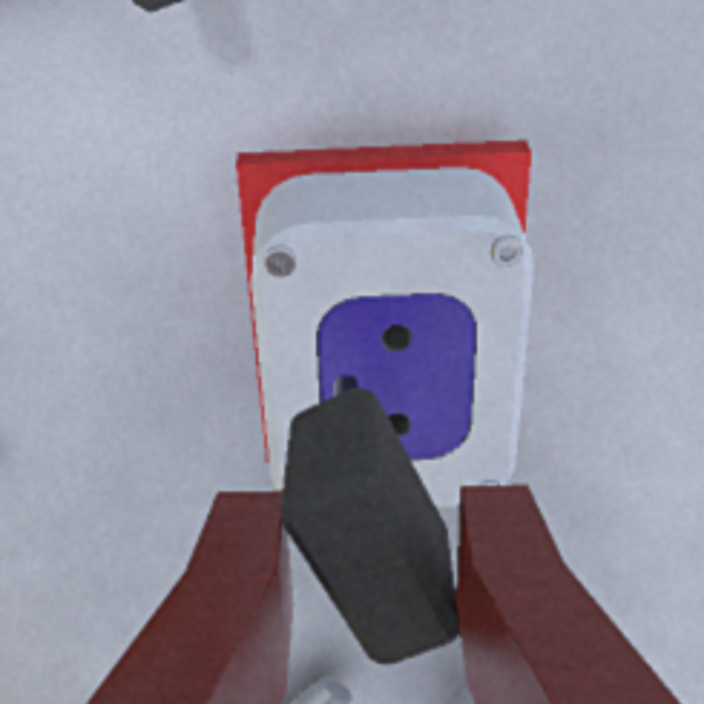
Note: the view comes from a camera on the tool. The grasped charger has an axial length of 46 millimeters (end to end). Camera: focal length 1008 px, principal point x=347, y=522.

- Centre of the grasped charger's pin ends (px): x=370, y=427
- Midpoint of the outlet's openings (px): x=396, y=383
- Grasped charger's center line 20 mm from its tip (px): x=371, y=486
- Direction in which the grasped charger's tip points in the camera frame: [0.01, -0.56, 0.83]
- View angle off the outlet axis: 32 degrees
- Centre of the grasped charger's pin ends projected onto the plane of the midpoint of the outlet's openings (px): x=366, y=391
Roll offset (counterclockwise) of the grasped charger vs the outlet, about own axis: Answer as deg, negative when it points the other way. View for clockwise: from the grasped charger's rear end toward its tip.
25
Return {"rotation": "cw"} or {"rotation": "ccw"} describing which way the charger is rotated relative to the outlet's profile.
{"rotation": "ccw"}
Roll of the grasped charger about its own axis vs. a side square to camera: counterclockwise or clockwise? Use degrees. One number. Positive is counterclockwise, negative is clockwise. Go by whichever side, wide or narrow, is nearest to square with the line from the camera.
25
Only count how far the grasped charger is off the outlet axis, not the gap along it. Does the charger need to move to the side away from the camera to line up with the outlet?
No
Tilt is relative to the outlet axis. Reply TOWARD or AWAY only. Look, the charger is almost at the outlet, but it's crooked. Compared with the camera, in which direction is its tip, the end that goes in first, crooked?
AWAY
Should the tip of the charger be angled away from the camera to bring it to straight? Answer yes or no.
no
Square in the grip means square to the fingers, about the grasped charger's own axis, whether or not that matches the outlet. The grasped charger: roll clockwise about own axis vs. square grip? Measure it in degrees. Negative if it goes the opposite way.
-25
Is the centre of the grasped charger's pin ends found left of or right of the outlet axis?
Left
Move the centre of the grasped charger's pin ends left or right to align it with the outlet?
Right
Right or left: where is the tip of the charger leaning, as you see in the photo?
right
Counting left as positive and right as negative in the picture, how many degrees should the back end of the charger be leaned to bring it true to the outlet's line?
-2°
